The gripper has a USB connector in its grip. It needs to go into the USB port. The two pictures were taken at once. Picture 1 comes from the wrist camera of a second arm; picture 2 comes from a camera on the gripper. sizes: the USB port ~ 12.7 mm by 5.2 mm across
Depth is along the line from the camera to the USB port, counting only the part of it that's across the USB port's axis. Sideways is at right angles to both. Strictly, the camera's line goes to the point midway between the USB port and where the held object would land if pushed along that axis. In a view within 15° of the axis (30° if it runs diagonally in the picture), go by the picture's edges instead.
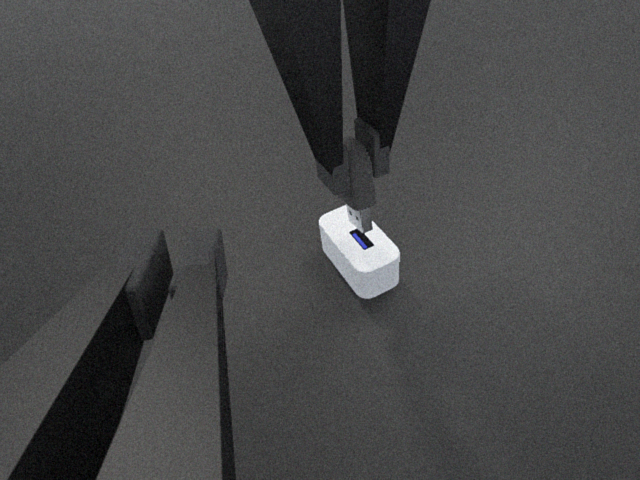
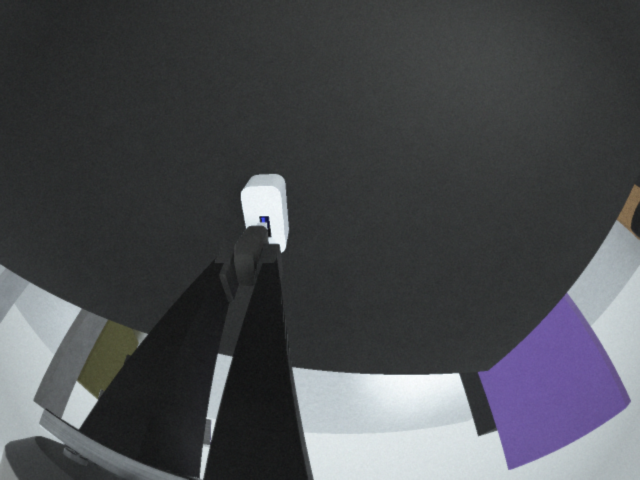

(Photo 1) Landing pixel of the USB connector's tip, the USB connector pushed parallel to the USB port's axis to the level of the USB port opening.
(361, 238)
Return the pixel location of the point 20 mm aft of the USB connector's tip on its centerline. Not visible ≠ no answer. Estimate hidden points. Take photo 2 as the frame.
(254, 252)
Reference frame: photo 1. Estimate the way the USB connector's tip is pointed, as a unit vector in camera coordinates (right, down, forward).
[0.19, 0.81, 0.55]
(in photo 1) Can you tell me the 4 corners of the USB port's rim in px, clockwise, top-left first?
(348, 232), (358, 227), (375, 245), (364, 250)
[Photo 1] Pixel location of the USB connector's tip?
(360, 225)
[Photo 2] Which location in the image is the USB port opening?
(265, 226)
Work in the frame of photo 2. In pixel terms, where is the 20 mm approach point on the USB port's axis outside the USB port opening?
(257, 250)
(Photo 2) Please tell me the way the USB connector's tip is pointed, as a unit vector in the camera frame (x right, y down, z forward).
[-0.04, -0.42, 0.91]
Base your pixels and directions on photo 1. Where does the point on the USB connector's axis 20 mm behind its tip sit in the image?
(353, 181)
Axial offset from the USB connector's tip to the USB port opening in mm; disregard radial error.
7.0 mm
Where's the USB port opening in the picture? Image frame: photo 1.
(361, 238)
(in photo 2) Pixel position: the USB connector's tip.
(263, 234)
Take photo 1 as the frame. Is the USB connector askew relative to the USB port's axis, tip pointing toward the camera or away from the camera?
toward
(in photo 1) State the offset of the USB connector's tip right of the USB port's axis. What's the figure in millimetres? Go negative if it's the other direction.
0.1
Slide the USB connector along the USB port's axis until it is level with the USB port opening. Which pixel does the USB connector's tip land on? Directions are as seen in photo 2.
(265, 226)
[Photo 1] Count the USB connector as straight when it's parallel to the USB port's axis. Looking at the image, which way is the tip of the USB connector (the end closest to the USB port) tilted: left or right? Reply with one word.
right
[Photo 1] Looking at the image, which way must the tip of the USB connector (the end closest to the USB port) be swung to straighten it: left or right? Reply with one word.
left
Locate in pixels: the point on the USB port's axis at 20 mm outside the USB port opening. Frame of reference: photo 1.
(358, 201)
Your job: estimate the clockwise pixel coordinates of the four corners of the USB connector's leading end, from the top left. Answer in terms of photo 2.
(257, 222), (266, 222), (269, 245), (260, 245)
